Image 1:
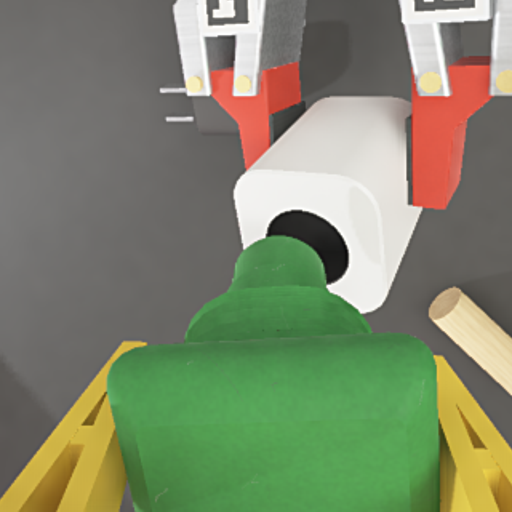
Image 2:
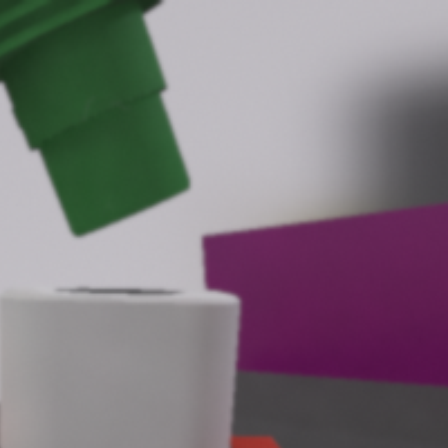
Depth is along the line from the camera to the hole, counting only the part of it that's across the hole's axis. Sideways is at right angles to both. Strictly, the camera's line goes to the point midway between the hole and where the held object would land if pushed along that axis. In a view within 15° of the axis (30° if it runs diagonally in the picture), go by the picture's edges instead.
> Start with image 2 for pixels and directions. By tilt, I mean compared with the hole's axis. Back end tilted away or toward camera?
toward

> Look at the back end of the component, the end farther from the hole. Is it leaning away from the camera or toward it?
Toward it

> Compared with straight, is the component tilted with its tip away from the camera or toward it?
It's tilted with its tip away from the camera.

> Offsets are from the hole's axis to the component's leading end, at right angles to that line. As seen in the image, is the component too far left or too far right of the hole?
Too far right

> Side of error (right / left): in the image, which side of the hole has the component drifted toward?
Right

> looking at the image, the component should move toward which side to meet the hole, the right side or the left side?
the left side

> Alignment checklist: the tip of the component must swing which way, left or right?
left

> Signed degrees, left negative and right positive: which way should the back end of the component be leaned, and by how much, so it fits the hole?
+23°

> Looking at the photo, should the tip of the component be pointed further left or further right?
It should be pointed further left.
